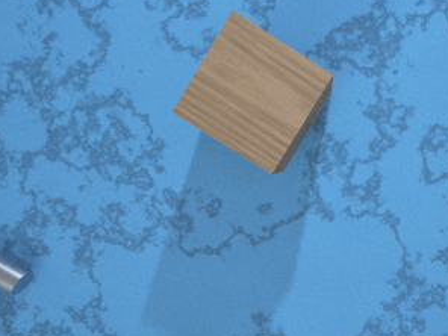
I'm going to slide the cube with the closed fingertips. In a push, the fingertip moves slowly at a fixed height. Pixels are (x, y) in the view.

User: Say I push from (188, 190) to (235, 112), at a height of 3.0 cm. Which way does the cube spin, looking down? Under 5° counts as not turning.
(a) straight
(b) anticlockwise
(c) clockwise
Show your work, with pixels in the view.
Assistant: In the view, it goes mostly up.
The center of mass is at (260, 101).
The push's line passes left of the center of mass.
Pushing up, left of the center of mass, turns it clockwise.
Answer: c
